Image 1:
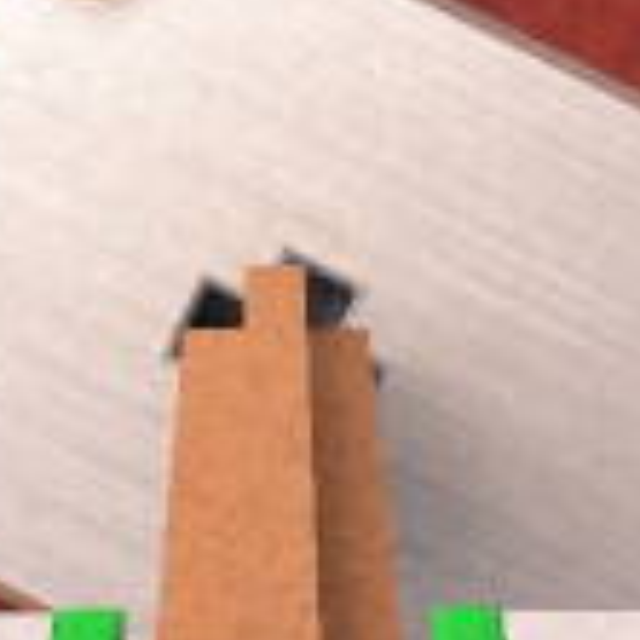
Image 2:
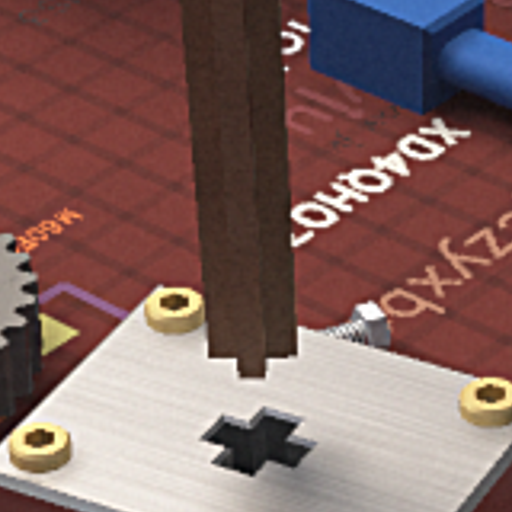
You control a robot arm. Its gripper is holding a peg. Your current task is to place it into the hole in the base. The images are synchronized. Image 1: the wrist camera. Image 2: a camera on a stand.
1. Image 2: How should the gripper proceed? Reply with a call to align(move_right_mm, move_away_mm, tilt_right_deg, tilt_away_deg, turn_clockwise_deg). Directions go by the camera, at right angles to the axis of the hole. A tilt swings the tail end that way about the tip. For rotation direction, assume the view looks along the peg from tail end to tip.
align(0.2, -1.7, 1, 9, 27)
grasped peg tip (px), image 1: [275, 353]
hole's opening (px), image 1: [278, 364]
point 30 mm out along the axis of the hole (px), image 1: [287, 443]
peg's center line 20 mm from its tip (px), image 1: [277, 479]
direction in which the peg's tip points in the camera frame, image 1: [0.02, -0.14, 0.99]
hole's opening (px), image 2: [258, 441]
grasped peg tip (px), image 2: [253, 351]
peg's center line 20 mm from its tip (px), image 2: [243, 202]
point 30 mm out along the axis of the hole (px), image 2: [248, 192]
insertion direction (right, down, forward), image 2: [0.01, 0.74, 0.68]
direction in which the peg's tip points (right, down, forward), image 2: [0.02, 0.61, 0.79]
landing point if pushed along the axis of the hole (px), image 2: [256, 431]
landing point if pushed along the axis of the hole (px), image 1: [273, 332]
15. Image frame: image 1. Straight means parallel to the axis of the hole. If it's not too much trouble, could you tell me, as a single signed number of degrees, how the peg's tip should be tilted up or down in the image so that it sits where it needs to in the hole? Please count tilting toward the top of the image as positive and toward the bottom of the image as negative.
-10°
